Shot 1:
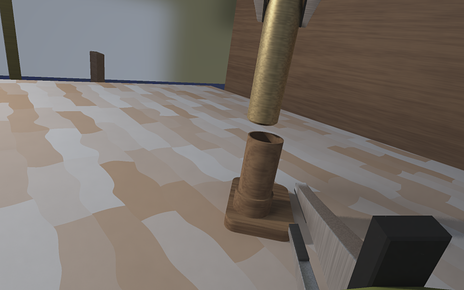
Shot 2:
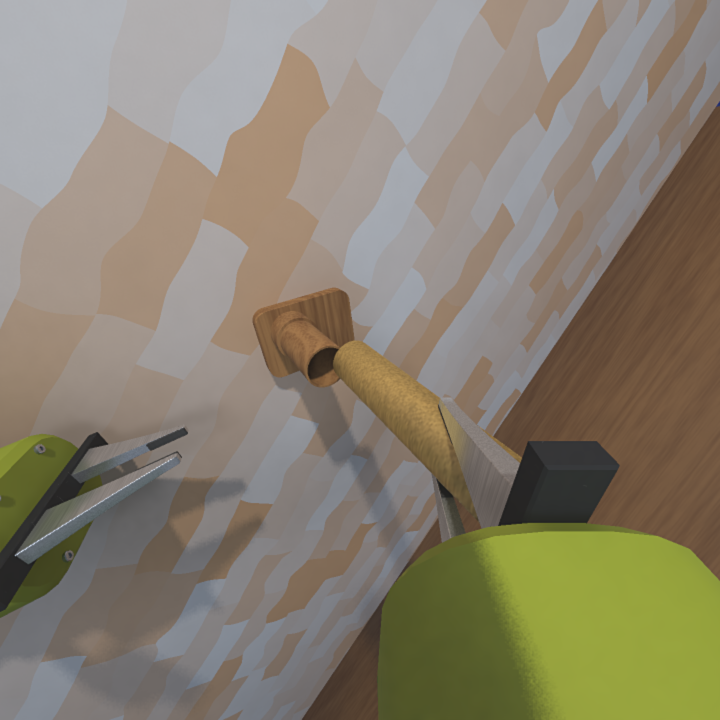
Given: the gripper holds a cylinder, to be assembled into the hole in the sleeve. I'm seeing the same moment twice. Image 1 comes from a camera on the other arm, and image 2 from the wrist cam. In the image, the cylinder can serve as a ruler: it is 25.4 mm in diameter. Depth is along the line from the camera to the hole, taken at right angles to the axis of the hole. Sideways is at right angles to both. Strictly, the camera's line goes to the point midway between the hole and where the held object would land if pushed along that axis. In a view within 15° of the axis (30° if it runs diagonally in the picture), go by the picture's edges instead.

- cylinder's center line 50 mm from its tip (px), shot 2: [400, 402]
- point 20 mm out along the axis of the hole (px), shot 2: [342, 382]
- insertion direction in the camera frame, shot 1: [-0.15, 0.93, 0.35]
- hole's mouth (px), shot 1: [265, 137]
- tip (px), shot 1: [261, 121]
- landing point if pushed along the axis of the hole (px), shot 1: [259, 131]
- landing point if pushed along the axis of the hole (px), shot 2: [344, 353]
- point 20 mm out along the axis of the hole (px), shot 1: [271, 112]
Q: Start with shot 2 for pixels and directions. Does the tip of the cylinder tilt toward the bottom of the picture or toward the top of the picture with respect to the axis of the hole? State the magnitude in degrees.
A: up, 1°
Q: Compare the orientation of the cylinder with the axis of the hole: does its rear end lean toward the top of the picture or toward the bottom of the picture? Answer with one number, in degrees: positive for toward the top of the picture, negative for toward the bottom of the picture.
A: -1
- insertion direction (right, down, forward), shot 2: [-0.51, -0.41, 0.76]
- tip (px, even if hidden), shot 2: [350, 359]
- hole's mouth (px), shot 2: [327, 367]
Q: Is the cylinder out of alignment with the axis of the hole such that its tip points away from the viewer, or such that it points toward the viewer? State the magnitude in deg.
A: away, 1°
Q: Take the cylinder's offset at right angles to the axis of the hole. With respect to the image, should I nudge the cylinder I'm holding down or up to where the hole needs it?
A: down
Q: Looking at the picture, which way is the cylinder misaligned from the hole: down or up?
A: Up
